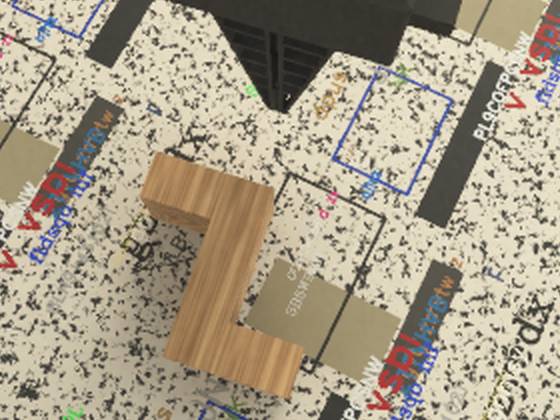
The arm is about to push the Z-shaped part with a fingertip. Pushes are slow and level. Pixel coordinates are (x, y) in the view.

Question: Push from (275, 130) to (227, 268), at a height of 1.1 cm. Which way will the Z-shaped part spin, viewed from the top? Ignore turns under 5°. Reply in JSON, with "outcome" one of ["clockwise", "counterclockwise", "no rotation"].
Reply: {"outcome": "no rotation"}
